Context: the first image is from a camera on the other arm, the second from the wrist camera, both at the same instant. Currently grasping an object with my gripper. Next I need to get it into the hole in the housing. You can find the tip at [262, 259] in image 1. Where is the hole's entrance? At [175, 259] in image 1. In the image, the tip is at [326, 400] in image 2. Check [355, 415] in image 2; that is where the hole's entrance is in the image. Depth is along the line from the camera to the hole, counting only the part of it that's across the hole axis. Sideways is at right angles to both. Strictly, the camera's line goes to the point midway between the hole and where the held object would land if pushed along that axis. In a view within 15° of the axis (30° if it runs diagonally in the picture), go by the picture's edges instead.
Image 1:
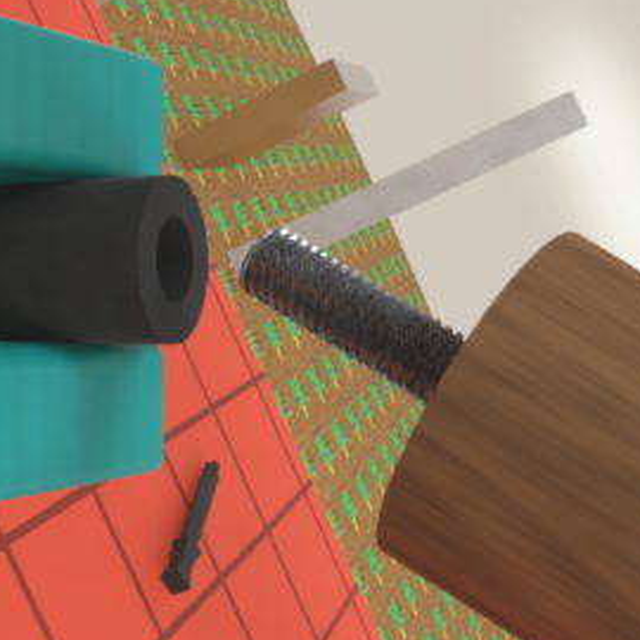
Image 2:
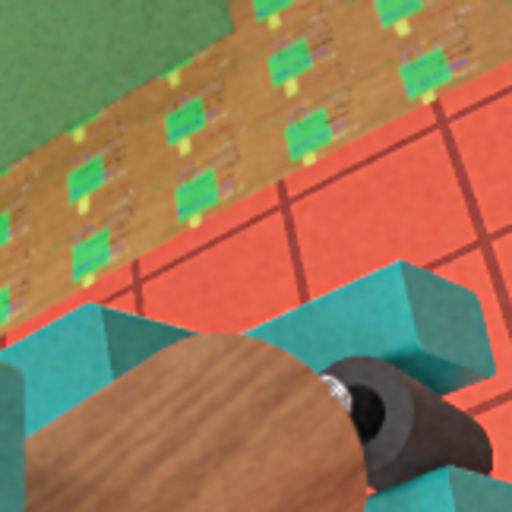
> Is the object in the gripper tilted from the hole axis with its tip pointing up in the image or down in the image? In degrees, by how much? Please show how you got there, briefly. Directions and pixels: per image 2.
Tip at [326, 400]
30 mm back along its center line: [192, 499]
If it were straight, that would be at [182, 327]
The difference has a component of 149.5 px down in the image
At about 11.09 px/mm, that's 149.5 / 11.09 = 13.5 mm
Its back end leans asin(13.5 / 30) = 27° that way, so its tip points up in the image
Answer: Up, 27°

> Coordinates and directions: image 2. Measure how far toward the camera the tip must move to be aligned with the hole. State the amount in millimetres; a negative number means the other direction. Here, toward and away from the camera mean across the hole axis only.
0.0

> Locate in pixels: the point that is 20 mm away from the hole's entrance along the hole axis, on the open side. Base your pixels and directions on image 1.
[420, 256]

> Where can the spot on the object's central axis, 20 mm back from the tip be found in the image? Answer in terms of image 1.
[477, 390]

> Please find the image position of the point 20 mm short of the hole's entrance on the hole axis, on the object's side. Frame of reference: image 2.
[273, 372]

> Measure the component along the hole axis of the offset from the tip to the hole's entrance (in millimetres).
7.5 mm

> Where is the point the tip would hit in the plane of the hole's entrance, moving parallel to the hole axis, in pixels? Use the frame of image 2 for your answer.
[355, 415]

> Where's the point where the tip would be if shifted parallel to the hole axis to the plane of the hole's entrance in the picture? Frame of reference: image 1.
[175, 260]
